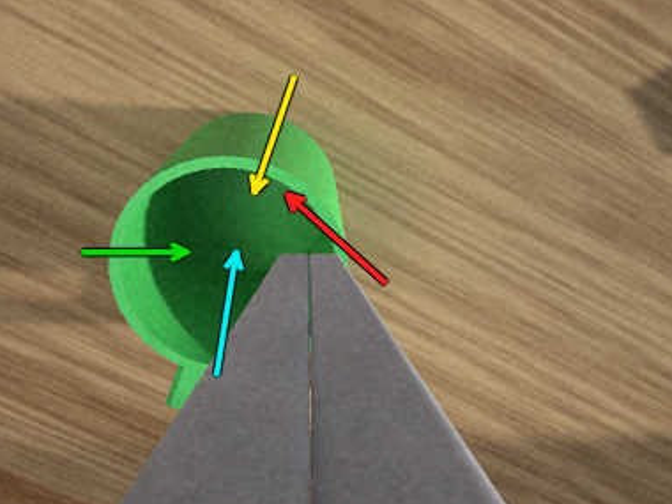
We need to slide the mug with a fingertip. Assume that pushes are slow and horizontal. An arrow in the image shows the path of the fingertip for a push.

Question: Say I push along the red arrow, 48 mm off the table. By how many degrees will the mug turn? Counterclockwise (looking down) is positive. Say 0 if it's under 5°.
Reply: 38
